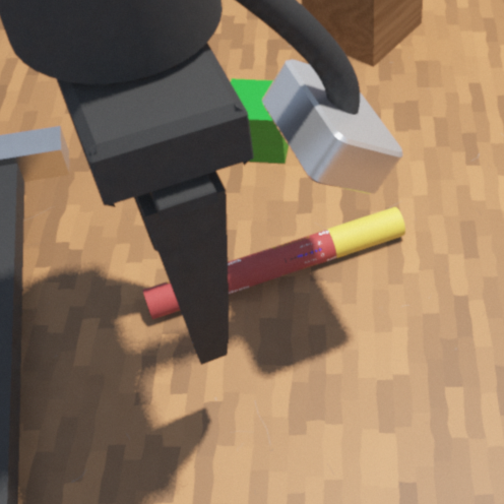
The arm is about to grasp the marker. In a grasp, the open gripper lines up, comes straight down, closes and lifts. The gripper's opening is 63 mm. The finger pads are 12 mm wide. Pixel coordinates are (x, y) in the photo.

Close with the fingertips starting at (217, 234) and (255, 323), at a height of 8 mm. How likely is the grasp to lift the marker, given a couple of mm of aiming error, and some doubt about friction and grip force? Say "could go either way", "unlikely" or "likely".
likely
